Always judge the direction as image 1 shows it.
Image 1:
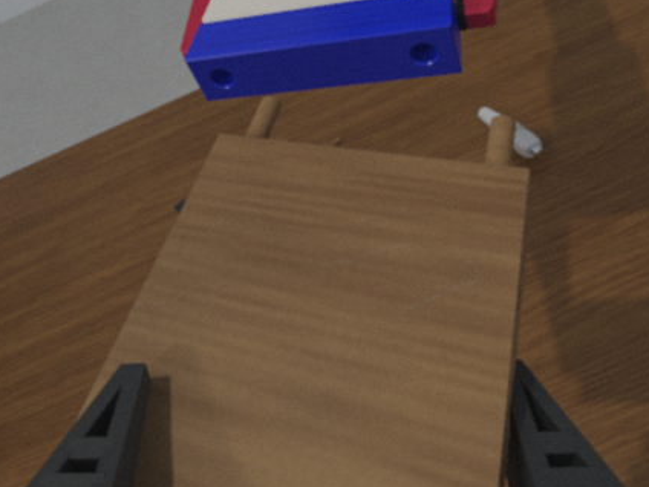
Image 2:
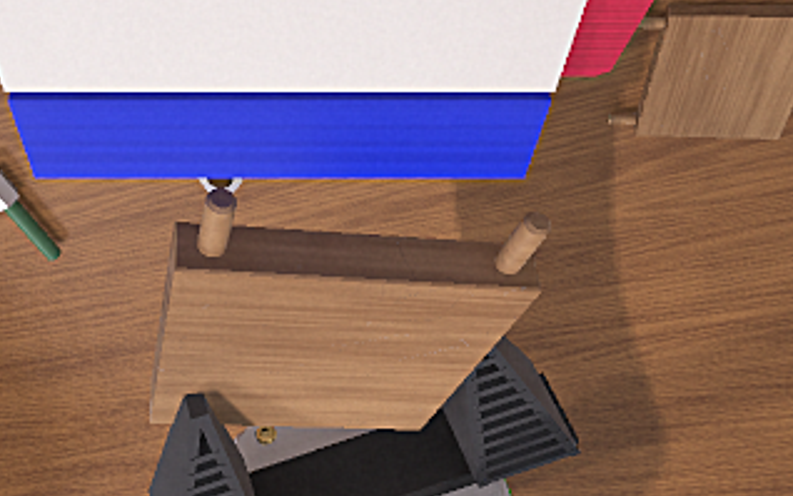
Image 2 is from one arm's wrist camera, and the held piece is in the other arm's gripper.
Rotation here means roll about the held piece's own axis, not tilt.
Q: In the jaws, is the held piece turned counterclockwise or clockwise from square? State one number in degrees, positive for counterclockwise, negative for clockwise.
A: 15
